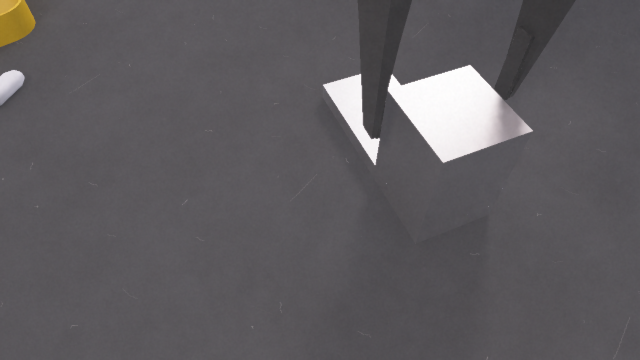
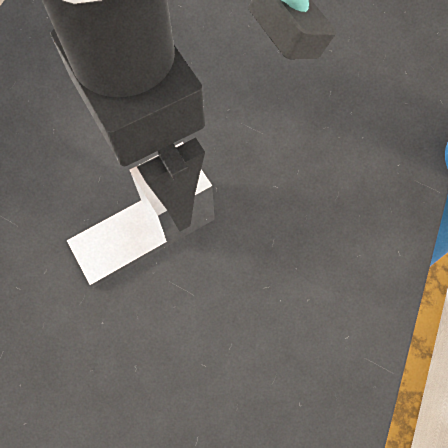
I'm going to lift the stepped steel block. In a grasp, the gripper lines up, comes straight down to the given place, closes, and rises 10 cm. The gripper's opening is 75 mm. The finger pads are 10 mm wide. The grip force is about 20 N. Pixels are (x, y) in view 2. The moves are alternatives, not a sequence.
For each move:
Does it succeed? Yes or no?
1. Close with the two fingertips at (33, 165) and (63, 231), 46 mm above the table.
No
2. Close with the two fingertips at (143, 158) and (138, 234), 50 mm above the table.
No
